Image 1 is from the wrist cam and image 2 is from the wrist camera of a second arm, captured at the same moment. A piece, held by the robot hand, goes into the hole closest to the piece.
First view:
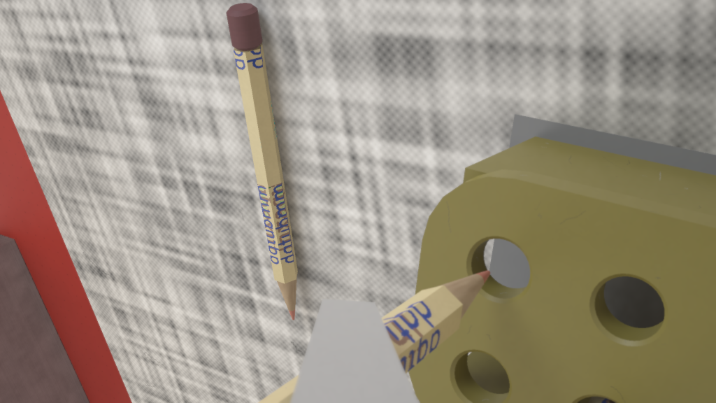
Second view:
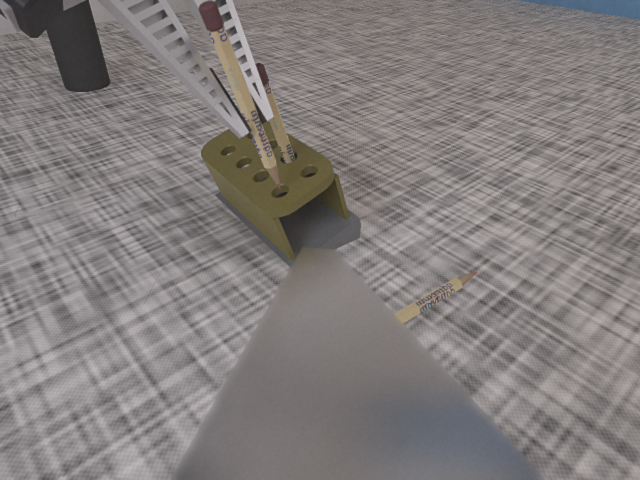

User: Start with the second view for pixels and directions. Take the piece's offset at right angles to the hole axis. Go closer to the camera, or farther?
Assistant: Farther.

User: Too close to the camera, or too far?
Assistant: Too close.

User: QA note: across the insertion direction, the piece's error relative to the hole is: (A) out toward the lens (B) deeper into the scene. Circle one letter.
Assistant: A
